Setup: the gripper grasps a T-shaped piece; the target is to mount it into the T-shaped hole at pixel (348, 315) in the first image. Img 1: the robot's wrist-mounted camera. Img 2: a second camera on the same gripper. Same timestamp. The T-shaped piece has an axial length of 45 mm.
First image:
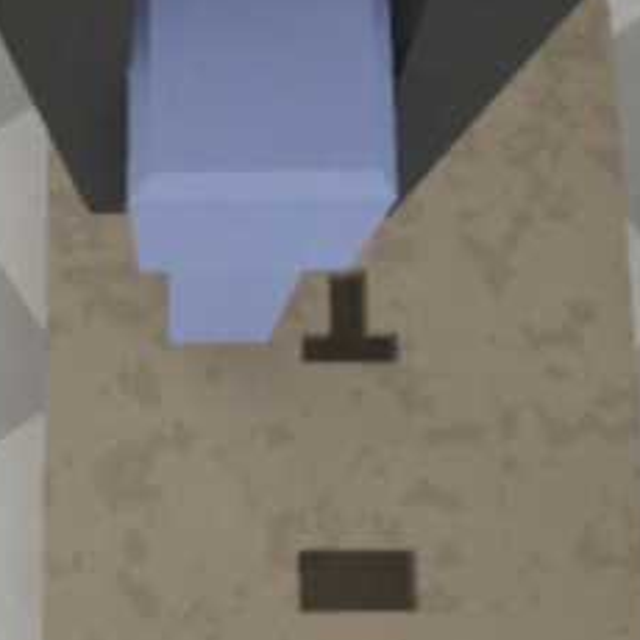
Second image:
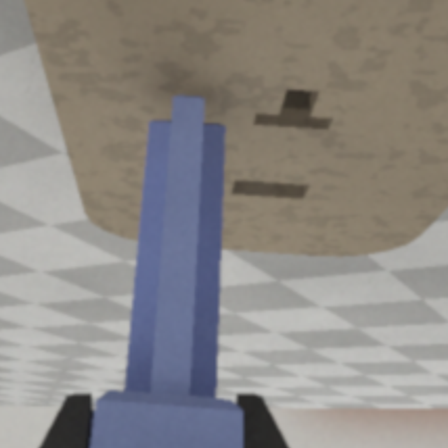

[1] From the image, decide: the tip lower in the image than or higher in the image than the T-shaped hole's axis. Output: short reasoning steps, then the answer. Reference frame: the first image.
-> Tip at [217, 297], T-shaped hole at [348, 315]
Gap along the axis ≈ 2.0 mm
Pushed straight in, it lands at [216, 302]
Its miss has a component of 14.3 px up in the image
Scale that way ≈ 10.12 px/mm
Offset = 14.3 / 10.12 = 1.4 mm
Answer: Higher

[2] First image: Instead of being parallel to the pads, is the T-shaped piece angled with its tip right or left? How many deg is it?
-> Right, 4 deg

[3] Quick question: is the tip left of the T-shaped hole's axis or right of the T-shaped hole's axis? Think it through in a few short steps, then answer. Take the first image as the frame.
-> Tip at [217, 297], T-shaped hole at [348, 315]
Gap along the axis ≈ 2.0 mm
Pushed straight in, it lands at [216, 302]
Its miss has a component of 132.7 px left
Scale that way ≈ 10.39 px/mm
Offset = 132.7 / 10.39 = 12.8 mm
Answer: Left
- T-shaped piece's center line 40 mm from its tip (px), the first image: [252, 112]
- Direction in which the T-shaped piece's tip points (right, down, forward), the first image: [0.03, 0.14, 0.99]
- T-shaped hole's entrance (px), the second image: [296, 109]
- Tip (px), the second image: [188, 111]
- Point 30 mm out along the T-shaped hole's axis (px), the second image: [303, 380]
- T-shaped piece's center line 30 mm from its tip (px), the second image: [170, 390]
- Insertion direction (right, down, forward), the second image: [0.07, -0.86, 0.50]
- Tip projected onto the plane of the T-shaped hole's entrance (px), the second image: [189, 96]

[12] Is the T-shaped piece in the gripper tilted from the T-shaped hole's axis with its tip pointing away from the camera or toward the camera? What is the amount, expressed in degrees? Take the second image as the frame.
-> 0 deg
